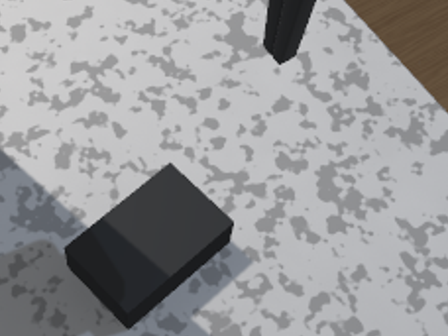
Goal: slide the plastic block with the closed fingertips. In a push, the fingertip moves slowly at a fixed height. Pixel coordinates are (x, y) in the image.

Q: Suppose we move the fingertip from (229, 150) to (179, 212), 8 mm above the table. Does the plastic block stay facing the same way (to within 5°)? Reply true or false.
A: true
